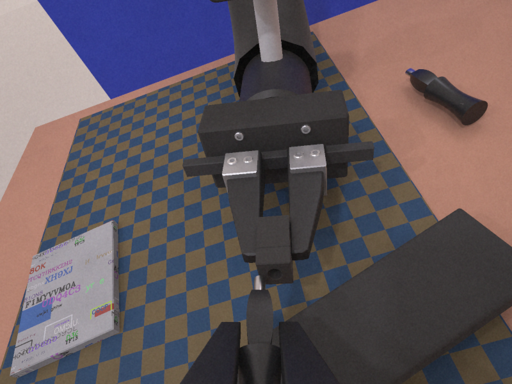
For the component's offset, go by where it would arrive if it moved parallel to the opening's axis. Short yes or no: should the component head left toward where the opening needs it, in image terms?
No
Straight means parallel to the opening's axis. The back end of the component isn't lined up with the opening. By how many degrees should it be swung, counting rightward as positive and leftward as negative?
-2°
